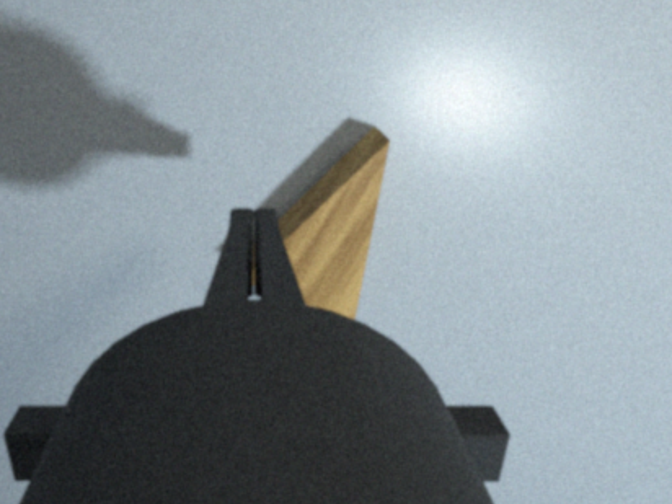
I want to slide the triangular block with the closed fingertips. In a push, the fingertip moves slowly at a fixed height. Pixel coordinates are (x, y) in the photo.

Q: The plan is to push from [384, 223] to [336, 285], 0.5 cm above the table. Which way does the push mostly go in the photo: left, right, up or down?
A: down

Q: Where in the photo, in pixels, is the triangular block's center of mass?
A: [323, 239]

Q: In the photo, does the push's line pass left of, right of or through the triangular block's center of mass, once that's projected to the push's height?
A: Right of it

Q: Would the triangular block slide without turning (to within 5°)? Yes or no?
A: No
